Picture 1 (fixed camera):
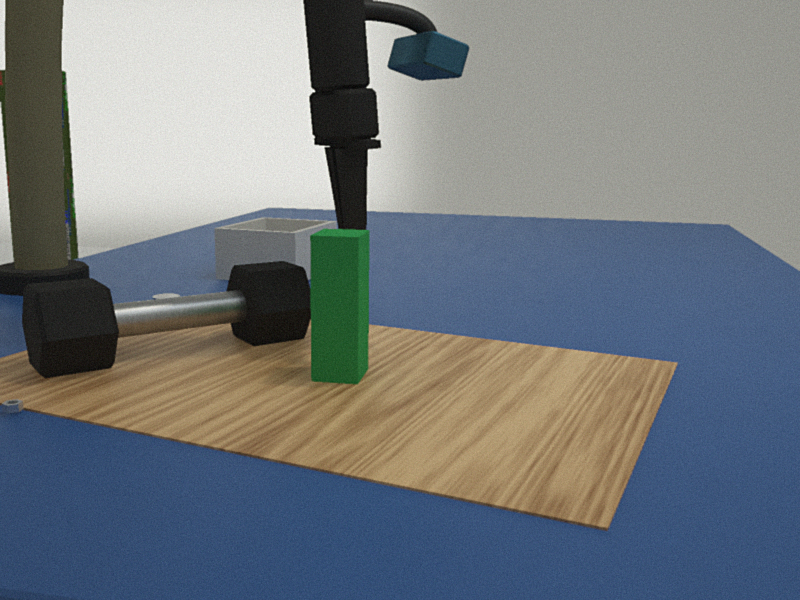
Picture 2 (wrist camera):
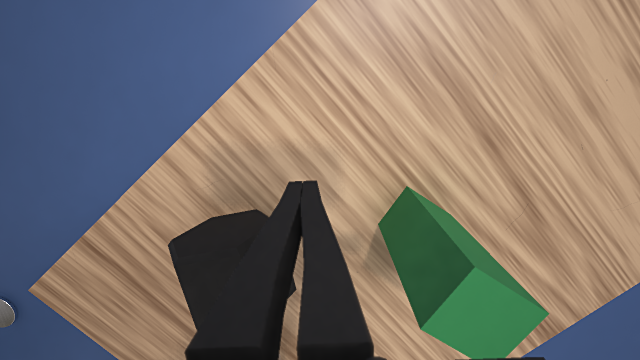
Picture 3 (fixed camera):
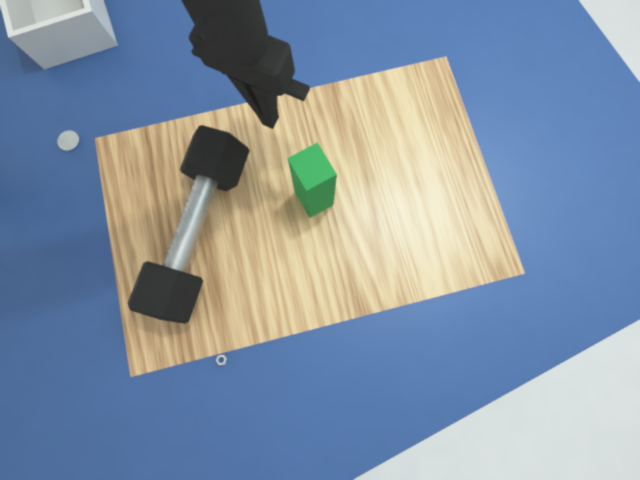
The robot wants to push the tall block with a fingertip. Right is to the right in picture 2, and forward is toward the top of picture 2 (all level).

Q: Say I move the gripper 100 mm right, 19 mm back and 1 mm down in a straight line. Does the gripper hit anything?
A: Yes
